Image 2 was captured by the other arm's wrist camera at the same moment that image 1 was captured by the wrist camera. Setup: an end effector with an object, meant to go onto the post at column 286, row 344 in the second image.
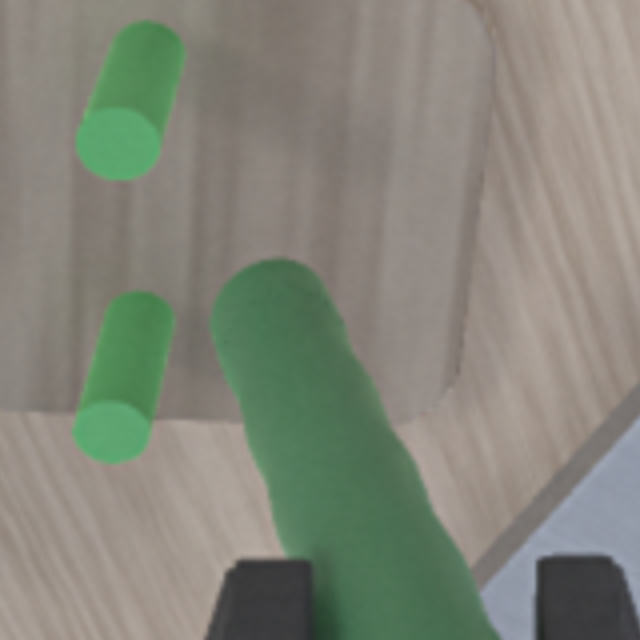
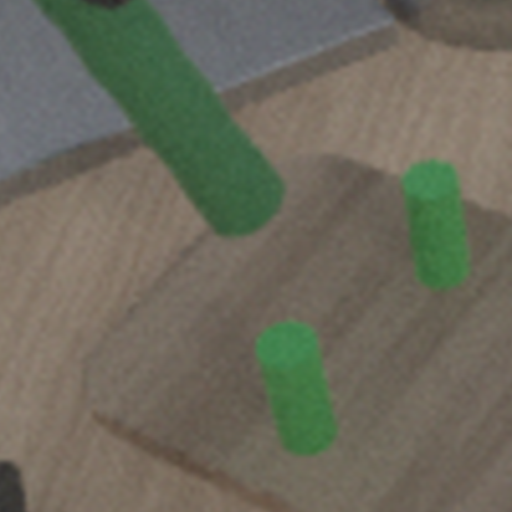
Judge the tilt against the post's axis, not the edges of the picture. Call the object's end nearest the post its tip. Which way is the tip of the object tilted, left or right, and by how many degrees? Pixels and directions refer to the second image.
Right, 19 degrees

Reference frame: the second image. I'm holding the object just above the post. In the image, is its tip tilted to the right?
Yes

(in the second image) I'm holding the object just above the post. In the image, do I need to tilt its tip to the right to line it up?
No

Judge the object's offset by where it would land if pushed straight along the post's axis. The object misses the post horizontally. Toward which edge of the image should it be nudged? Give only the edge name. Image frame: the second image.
right

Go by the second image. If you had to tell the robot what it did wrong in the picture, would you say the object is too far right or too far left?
I'd say it's too far left.

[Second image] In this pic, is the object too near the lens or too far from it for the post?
Too far

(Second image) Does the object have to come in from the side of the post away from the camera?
Yes

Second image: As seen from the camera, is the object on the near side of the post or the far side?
far
